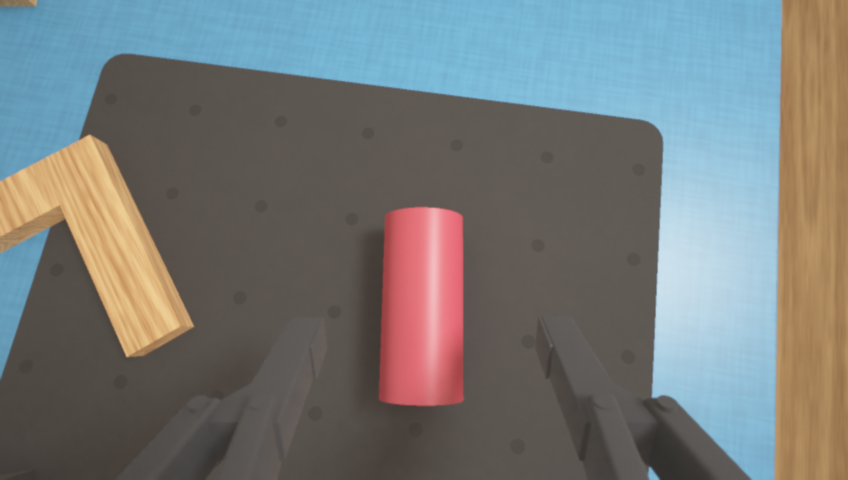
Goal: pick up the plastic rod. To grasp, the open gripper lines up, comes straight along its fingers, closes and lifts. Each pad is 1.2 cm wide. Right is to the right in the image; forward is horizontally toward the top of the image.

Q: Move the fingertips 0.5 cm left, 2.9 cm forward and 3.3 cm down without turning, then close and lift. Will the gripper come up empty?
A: Yes

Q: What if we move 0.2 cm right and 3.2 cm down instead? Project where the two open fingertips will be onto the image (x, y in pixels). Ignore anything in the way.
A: (347, 333) and (522, 333)

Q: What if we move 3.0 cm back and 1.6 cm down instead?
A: (333, 419) and (531, 419)

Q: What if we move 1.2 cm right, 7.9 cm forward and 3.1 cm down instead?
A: (377, 148) and (538, 147)

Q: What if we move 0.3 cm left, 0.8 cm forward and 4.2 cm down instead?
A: (342, 313) and (506, 313)

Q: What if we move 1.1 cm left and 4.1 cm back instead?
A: (284, 465) and (507, 465)

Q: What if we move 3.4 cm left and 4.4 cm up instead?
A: (140, 331) and (432, 330)

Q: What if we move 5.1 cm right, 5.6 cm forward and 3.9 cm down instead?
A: (465, 204) and (626, 203)

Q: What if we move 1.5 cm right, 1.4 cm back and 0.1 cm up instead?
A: (368, 377) and (585, 377)
